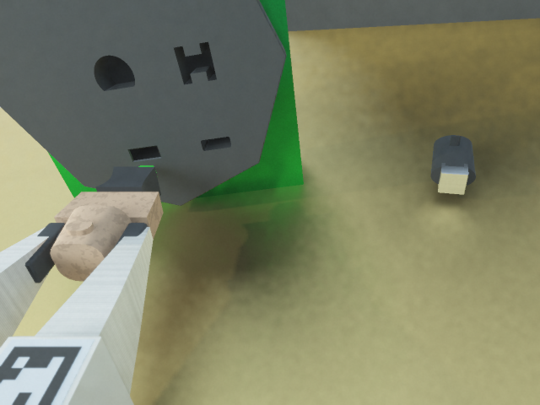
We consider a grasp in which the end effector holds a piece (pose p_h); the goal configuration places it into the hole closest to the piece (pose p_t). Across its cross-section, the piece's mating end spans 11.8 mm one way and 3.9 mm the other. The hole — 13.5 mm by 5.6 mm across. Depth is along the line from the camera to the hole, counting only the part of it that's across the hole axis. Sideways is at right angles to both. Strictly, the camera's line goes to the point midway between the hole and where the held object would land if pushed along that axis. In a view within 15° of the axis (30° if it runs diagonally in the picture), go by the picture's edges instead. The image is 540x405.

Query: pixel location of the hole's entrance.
[144, 153]
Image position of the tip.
[147, 167]
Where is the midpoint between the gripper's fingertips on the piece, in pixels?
[101, 231]
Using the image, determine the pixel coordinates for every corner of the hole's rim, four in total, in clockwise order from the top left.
[129, 150], [156, 146], [160, 157], [133, 161]
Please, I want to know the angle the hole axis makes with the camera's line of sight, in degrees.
32°
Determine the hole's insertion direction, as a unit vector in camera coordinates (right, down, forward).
[0.00, -0.56, 0.83]
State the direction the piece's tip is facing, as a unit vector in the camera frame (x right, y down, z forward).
[0.00, -0.56, 0.83]
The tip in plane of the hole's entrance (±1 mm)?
No
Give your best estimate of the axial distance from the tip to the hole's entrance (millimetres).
3 mm
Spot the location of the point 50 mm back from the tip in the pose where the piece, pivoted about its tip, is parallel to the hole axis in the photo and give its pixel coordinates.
[102, 231]
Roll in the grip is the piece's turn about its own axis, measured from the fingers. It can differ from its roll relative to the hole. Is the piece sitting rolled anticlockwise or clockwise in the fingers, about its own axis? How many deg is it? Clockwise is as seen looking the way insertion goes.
0°
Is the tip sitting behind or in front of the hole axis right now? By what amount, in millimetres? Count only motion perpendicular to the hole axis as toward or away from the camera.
Behind, 4 mm
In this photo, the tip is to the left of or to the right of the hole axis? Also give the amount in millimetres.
Right, 5 mm
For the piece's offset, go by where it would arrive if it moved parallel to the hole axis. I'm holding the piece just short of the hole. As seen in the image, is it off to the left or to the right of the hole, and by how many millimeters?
To the right, 5 mm
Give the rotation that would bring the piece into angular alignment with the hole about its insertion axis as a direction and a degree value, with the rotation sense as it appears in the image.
anticlockwise 8 deg
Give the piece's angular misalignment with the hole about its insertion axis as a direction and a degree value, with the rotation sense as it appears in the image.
clockwise 8 deg
